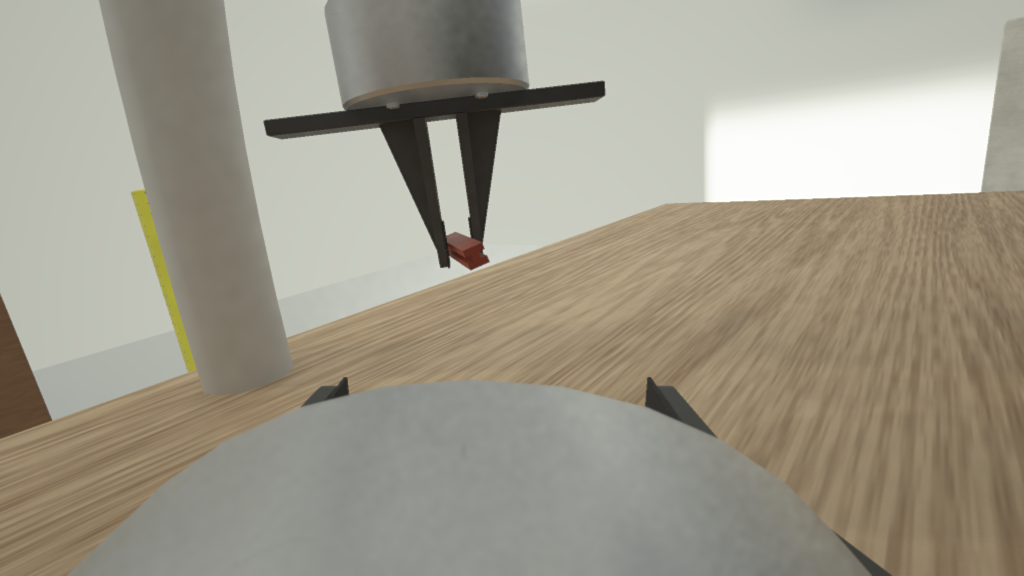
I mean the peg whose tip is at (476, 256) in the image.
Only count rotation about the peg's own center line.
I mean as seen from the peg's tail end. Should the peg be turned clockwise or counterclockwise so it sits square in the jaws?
counterclockwise
